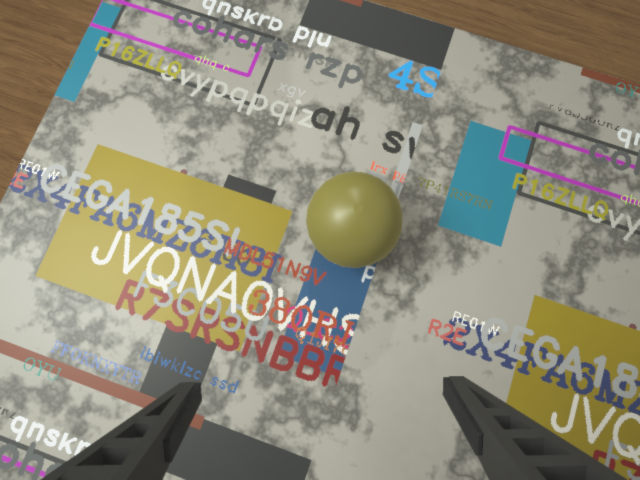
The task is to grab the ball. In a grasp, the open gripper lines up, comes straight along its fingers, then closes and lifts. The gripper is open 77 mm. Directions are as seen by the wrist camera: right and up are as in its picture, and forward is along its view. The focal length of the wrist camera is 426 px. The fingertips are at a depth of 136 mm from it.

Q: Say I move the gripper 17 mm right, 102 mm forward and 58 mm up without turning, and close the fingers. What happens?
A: It's held firmly, and lifts cleanly.

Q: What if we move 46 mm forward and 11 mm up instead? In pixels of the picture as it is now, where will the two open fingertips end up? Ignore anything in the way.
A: (231, 326) and (411, 322)

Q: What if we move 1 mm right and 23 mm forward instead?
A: (220, 369) and (426, 364)

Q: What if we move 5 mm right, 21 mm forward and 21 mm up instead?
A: (232, 315) and (441, 310)

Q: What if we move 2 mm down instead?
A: (201, 396) and (442, 390)

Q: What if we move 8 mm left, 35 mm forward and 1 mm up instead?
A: (206, 357) and (397, 352)

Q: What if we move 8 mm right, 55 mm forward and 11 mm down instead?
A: (253, 372) and (424, 369)

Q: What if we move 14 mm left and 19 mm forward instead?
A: (179, 372) and (390, 367)
